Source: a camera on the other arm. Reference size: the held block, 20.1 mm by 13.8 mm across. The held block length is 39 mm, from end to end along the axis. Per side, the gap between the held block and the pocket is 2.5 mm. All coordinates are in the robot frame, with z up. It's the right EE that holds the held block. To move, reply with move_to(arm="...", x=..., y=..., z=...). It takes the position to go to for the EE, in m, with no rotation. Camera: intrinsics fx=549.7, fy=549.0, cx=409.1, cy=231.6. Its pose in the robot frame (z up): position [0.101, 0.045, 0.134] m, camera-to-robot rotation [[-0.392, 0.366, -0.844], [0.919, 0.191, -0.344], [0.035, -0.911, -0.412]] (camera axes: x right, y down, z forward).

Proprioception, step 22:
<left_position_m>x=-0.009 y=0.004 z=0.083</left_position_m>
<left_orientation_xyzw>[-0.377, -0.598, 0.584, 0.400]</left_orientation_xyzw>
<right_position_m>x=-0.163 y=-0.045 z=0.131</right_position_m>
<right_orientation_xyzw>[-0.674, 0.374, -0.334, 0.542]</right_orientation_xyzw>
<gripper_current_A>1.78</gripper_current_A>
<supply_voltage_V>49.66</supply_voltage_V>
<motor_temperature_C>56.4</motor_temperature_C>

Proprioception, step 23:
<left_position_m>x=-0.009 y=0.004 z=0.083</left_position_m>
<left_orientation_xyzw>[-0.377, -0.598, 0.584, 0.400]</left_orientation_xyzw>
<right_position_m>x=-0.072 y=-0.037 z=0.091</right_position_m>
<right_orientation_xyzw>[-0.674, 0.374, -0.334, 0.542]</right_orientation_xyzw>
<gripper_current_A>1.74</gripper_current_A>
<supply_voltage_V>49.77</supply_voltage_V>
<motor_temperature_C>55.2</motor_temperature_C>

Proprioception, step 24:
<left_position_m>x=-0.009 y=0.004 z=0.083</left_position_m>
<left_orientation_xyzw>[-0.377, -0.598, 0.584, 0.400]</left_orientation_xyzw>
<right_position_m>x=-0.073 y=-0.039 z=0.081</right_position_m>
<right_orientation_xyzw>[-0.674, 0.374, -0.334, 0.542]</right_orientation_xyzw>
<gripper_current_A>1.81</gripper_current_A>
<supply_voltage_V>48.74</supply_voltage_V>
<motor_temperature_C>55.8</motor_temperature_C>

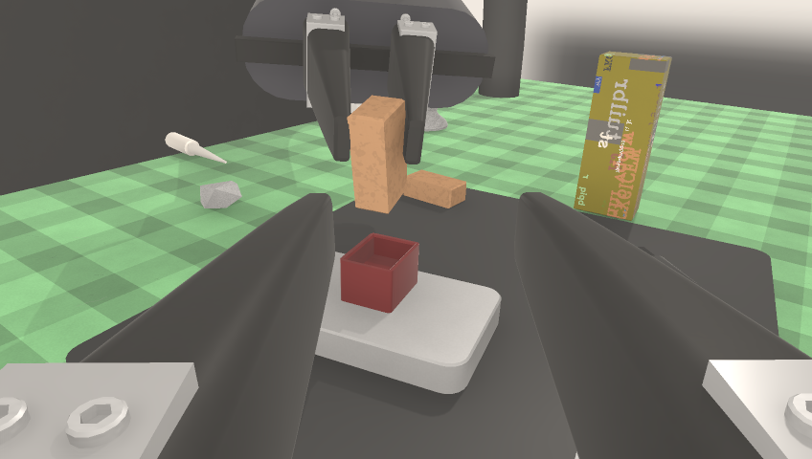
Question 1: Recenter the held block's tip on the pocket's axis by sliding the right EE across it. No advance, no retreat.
move_to(arm="right", x=-0.073, y=-0.039, z=0.081)

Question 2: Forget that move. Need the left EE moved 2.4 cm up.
move_to(arm="left", x=-0.009, y=0.004, z=0.107)
